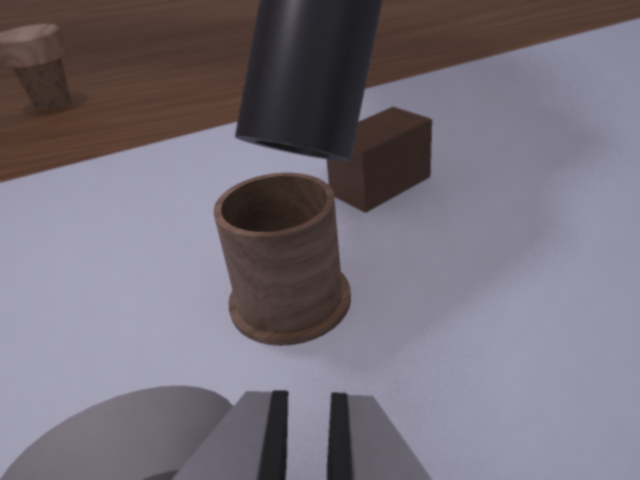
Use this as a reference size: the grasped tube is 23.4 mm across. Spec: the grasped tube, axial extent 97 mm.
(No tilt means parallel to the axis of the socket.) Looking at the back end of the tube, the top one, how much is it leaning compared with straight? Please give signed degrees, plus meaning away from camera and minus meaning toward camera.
+29°

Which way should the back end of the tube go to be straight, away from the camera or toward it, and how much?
Toward the camera, 29 degrees.

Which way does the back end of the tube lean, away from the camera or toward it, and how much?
Away from the camera, 29 degrees.

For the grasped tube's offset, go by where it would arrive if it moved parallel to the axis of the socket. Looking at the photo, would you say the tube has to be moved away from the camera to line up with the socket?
Yes

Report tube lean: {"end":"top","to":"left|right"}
{"end":"top","to":"right"}

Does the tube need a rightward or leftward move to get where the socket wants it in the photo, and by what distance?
Leftward, 5.6 mm

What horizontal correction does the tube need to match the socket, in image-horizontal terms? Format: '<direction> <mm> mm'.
left 5.6 mm
